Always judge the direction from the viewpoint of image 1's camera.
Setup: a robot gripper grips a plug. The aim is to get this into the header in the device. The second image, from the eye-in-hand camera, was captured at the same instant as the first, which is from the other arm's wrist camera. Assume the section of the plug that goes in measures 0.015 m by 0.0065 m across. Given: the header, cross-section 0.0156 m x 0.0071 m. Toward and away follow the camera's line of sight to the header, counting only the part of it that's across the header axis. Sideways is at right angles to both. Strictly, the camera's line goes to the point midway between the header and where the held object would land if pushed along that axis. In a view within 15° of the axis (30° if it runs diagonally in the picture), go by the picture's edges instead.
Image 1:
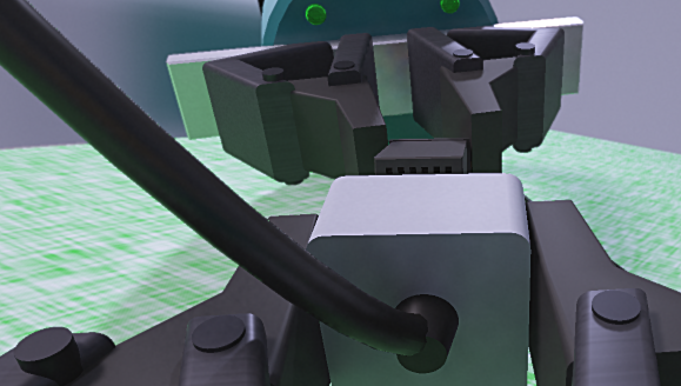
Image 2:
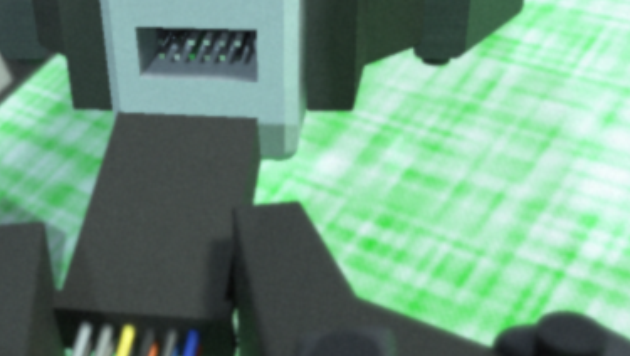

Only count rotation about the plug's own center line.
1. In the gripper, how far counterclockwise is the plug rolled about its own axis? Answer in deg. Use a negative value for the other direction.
-5

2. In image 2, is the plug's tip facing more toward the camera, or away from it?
away

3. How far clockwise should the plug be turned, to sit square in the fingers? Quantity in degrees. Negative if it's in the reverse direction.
-5
